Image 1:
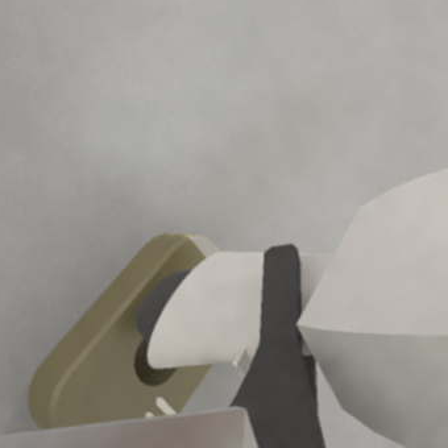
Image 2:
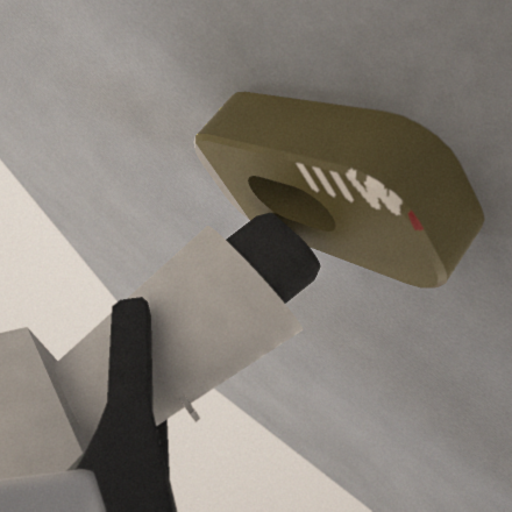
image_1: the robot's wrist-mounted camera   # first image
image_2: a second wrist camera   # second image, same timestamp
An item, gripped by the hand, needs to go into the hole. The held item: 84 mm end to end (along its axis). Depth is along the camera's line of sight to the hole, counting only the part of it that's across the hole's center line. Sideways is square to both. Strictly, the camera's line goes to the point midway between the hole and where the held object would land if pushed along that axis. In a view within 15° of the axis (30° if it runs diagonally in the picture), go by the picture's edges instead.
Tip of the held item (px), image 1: (159, 306)
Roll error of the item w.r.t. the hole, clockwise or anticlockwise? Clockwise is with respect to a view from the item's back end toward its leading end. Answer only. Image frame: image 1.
Clockwise
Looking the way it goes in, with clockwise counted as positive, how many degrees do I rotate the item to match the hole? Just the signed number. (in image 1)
-8
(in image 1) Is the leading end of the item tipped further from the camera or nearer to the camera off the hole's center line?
Nearer
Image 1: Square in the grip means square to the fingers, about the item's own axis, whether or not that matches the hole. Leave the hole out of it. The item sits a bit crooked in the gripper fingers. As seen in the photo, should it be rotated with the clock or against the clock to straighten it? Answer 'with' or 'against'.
against
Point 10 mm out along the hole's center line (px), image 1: (201, 352)
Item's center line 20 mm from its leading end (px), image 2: (186, 323)
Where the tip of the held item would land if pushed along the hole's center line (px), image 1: (154, 305)
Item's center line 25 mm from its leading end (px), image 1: (272, 302)
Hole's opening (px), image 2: (289, 203)
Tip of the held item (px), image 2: (293, 239)
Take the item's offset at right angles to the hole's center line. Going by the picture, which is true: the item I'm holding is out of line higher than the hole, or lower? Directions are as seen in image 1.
higher
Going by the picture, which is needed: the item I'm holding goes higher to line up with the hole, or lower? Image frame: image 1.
lower
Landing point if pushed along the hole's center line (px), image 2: (300, 231)
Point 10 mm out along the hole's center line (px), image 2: (247, 256)
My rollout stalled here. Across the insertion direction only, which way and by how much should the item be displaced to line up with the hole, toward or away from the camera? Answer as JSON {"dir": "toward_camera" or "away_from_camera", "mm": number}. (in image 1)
{"dir": "away_from_camera", "mm": 5.5}
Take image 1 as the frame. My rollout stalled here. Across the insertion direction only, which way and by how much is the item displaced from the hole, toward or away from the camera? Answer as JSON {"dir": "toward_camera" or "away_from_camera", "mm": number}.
{"dir": "toward_camera", "mm": 5.5}
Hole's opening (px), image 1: (170, 341)
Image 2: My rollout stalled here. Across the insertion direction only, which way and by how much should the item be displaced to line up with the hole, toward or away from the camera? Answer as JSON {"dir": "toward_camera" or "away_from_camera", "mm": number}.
{"dir": "toward_camera", "mm": 6.4}
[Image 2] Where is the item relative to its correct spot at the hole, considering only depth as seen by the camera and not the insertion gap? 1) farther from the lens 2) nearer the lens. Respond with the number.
1
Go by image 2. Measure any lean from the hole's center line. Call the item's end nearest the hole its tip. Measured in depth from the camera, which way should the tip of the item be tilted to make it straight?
Away from the camera
